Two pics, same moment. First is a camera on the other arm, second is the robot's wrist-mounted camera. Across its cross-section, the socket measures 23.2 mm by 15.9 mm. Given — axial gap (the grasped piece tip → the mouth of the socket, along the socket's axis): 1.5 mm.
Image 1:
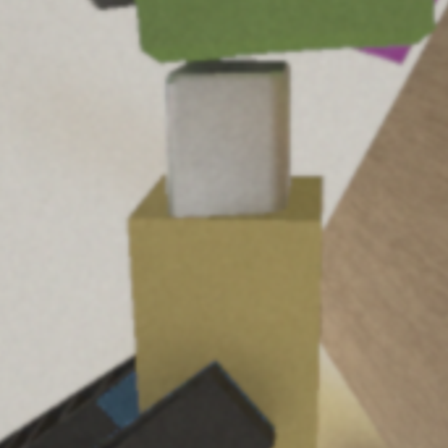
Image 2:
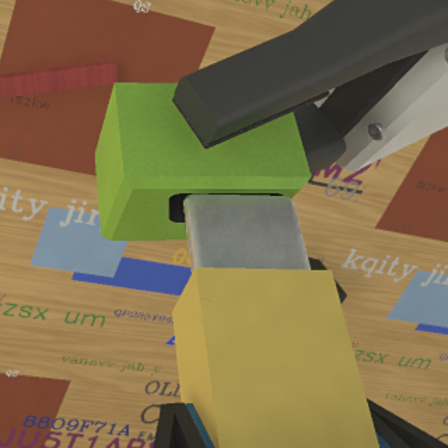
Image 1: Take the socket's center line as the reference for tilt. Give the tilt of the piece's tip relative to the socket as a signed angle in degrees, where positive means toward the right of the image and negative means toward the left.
+4°
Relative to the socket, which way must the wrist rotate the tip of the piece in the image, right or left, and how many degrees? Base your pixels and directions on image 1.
Left, 4 degrees
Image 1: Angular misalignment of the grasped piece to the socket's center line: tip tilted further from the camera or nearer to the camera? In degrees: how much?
Nearer, 3 degrees
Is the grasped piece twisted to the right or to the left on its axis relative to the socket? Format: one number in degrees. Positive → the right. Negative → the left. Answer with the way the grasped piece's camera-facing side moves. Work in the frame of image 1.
-3
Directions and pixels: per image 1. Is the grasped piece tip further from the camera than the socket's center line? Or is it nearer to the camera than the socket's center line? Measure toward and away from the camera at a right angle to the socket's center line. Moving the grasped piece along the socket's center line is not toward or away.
Nearer
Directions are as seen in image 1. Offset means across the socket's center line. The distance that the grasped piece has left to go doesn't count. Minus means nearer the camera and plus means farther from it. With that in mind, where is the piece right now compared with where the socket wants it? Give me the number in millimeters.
-2 mm
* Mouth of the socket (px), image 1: [251, 52]
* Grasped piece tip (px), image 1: [232, 65]
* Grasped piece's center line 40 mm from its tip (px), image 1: [236, 357]
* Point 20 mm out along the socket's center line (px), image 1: [264, 205]
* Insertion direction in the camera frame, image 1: [-0.08, -0.95, -0.31]
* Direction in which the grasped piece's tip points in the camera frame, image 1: [0.01, -0.93, -0.36]
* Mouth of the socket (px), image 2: [218, 208]
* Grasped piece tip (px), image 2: [230, 210]
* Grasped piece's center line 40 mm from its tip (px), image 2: [270, 433]
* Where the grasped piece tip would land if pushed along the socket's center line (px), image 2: [229, 204]
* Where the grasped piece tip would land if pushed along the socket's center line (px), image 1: [231, 54]
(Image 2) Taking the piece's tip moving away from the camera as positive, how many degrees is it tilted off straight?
5°
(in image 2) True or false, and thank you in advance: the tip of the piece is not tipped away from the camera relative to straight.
False
